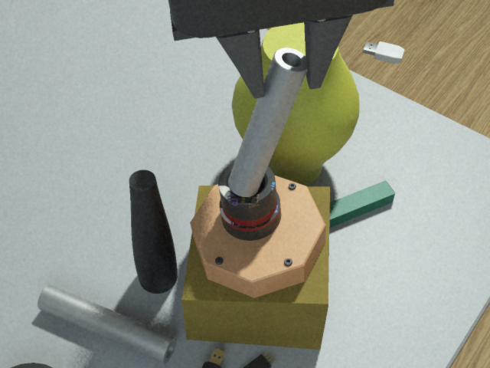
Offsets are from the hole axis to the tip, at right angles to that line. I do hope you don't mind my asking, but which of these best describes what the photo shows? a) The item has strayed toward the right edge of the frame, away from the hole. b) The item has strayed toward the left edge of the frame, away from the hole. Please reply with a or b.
b
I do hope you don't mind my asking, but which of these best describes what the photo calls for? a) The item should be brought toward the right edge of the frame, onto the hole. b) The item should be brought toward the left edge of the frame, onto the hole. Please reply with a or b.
a
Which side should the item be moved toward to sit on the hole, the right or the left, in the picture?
right
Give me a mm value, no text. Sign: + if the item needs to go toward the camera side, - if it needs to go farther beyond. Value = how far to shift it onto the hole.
-7.3
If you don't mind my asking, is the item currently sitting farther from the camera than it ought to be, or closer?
closer
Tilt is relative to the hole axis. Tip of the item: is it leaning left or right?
Left.
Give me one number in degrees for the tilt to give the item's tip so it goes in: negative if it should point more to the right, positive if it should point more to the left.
-19°
